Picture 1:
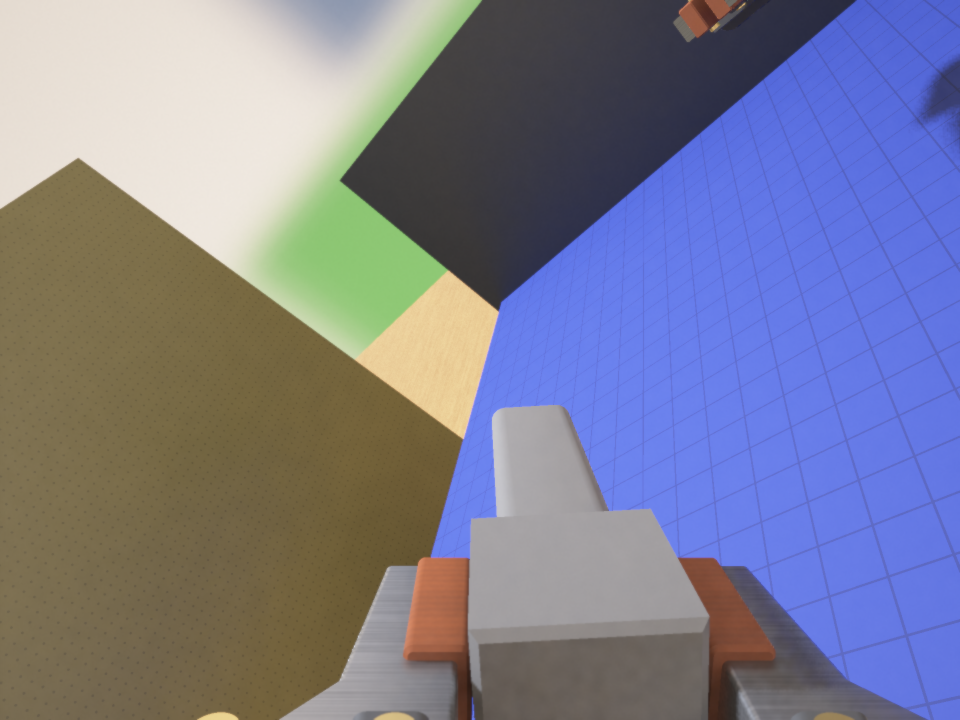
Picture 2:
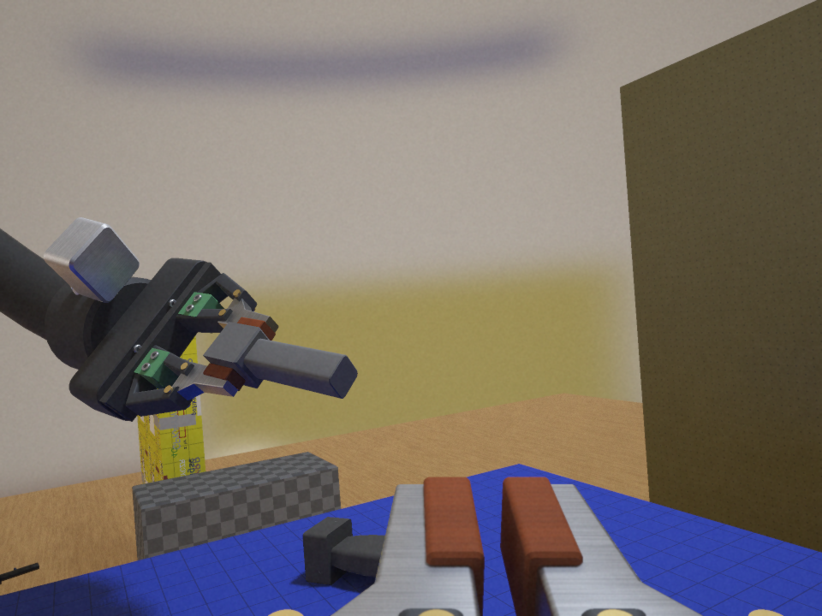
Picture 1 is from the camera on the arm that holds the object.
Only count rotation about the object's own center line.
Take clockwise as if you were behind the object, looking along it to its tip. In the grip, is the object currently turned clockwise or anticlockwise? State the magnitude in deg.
anticlockwise, 3°
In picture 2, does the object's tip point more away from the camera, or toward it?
toward
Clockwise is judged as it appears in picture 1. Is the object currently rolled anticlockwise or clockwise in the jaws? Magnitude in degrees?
anticlockwise, 3°
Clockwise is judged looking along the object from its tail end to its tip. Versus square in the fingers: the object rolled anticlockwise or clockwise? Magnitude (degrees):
anticlockwise, 3°
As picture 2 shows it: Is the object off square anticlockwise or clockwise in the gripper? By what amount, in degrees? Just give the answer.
clockwise, 3°
